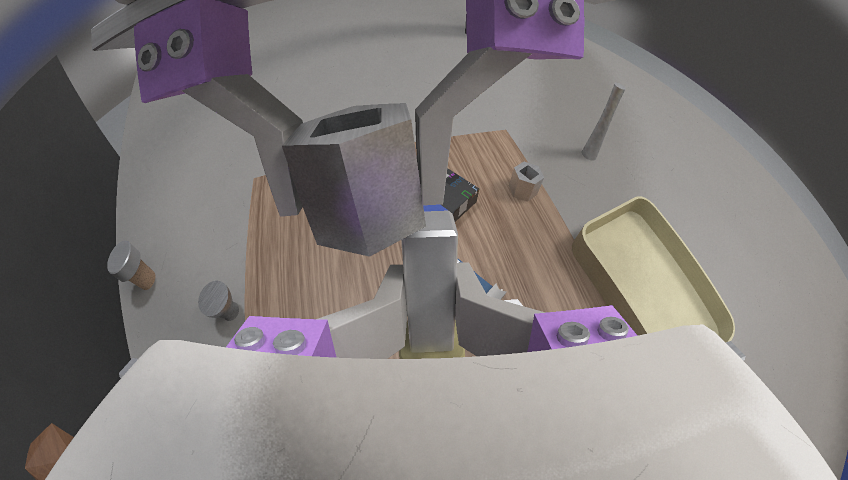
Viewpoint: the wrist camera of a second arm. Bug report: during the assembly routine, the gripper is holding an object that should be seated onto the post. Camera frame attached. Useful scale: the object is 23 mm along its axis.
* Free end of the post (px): (428, 220)
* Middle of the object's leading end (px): (371, 219)
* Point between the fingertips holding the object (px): (361, 196)
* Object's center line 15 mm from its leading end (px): (356, 158)
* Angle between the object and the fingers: 9°
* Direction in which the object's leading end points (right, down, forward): [0.11, 0.78, 0.61]
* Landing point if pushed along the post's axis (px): (372, 228)
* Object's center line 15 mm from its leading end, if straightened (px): (364, 154)
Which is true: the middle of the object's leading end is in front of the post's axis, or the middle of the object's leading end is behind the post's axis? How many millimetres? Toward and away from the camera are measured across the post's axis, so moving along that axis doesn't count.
In front, 2.0 mm
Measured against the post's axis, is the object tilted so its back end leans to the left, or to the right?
Left
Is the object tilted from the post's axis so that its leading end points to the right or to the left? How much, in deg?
Right, 6°
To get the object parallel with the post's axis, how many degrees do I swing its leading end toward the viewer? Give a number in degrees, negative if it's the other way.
8
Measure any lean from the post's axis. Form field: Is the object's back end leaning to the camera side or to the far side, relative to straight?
The back end leans 8° to the camera side.
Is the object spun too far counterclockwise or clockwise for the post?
Counterclockwise
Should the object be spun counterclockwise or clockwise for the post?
Clockwise
